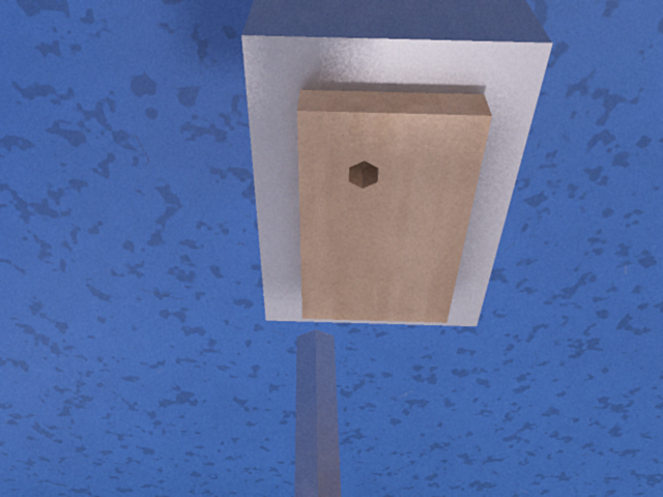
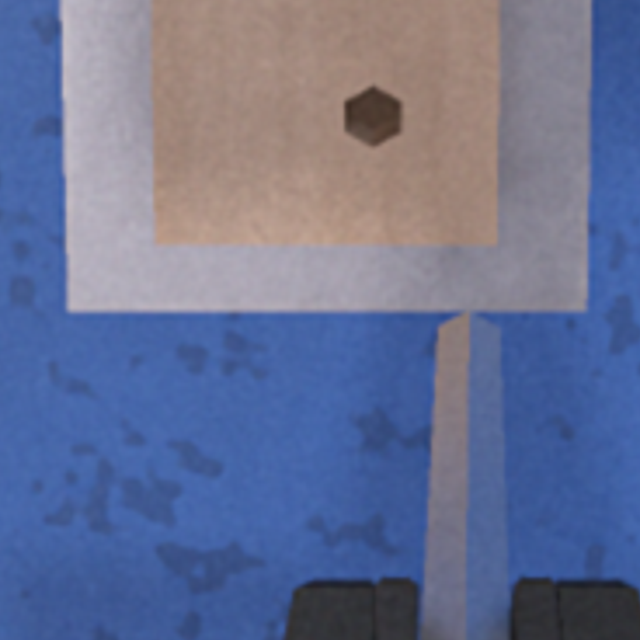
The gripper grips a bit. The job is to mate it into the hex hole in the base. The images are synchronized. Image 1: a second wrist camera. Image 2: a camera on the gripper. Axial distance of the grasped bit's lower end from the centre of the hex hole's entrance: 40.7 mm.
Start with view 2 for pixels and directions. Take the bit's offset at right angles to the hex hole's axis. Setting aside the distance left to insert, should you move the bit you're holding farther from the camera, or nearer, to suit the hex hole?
Nearer
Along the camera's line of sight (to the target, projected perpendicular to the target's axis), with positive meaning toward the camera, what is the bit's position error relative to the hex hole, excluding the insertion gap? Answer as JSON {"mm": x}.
{"mm": -5.0}
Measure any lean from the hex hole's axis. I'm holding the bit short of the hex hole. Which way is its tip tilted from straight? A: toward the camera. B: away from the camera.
B
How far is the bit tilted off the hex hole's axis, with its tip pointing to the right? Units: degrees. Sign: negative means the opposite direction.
3
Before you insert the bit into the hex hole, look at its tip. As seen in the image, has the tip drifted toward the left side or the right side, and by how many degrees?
The right side, 3 degrees
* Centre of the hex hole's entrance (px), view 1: [363, 174]
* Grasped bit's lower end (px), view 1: [315, 340]
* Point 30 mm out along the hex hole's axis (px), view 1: [367, 301]
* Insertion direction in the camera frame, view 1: [0.02, -0.66, 0.75]
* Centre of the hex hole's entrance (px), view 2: [373, 116]
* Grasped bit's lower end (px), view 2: [469, 343]
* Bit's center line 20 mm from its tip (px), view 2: [467, 461]
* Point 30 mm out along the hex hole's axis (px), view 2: [374, 229]
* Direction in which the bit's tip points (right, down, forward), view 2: [0.06, -0.10, 0.99]
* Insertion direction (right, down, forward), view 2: [0.00, -0.14, 0.99]
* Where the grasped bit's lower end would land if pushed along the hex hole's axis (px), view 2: [445, 165]
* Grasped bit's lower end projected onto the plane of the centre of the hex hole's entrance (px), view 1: [325, 151]
